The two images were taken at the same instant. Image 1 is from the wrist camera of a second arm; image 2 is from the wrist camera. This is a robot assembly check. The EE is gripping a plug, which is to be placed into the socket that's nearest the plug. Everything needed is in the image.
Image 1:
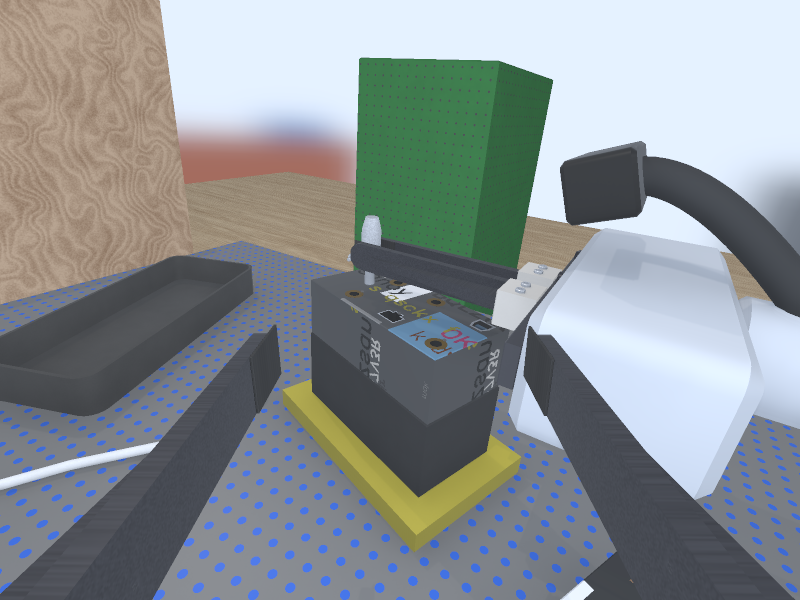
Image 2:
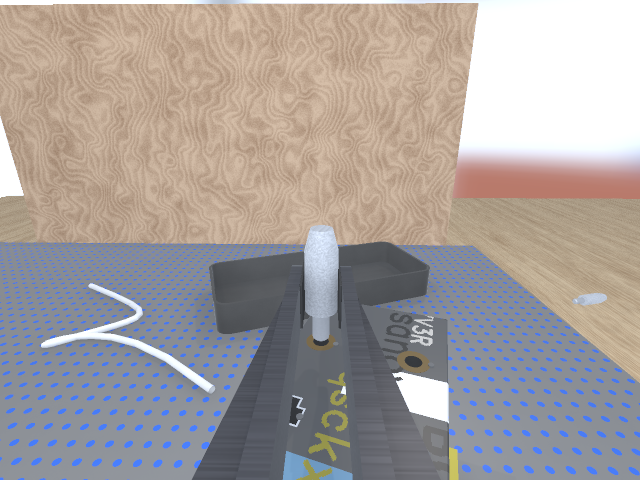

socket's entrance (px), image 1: (354, 293)
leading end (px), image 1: (369, 284)
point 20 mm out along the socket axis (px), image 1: (355, 261)
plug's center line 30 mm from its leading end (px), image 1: (371, 232)
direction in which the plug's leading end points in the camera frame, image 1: [-0.07, 0.91, 0.41]
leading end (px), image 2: (320, 337)
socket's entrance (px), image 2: (321, 341)
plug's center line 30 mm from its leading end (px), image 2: (321, 254)
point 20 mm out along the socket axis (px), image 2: (321, 293)
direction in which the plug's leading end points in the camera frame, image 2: [0.00, 0.94, 0.33]
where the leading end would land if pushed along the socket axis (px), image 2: (320, 359)
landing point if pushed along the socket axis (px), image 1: (368, 298)
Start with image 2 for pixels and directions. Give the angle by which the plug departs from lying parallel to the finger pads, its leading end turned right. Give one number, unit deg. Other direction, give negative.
0
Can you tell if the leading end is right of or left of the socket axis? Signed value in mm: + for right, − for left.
0
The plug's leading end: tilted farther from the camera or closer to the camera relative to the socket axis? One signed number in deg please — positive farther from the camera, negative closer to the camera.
0
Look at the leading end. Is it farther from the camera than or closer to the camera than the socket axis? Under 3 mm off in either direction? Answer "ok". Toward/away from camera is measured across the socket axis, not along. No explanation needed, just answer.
closer
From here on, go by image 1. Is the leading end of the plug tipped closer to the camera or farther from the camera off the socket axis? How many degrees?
0°
